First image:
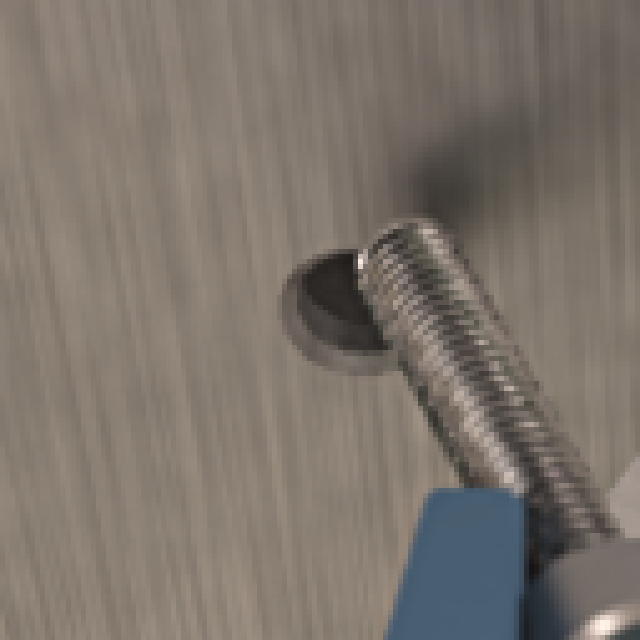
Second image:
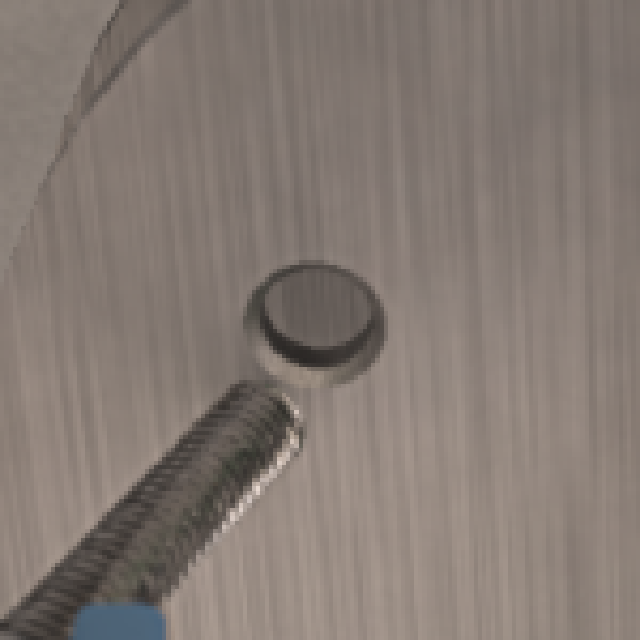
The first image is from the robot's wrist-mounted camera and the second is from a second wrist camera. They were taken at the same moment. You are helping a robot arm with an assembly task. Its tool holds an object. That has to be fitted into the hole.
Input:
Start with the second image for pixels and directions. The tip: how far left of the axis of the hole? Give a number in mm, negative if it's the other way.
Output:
2.2
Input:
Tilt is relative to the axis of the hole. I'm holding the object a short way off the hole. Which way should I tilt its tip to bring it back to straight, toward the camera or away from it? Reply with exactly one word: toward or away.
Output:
away
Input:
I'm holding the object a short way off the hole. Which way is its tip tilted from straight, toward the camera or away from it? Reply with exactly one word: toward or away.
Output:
toward
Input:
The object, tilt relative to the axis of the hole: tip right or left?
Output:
right
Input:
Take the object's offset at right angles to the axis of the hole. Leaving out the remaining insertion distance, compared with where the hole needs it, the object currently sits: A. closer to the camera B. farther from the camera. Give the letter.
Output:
B
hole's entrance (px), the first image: (357, 313)
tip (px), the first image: (406, 262)
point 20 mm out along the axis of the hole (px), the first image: (325, 548)
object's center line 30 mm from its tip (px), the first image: (596, 608)
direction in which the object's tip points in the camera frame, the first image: [-0.37, -0.61, 0.70]
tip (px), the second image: (264, 420)
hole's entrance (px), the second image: (315, 326)
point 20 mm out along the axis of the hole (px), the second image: (290, 500)
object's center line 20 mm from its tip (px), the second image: (102, 594)
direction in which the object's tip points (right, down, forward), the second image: [0.37, -0.38, 0.85]
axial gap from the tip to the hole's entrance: 2.4 mm
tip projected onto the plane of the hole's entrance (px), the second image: (267, 401)
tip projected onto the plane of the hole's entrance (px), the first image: (410, 236)
